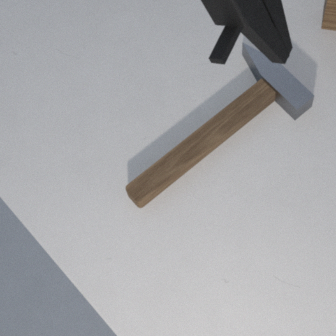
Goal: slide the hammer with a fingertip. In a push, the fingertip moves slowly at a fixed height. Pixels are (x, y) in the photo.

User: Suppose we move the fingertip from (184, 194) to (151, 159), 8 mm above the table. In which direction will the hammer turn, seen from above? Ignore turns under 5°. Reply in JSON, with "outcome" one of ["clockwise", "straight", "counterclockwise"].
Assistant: {"outcome": "clockwise"}
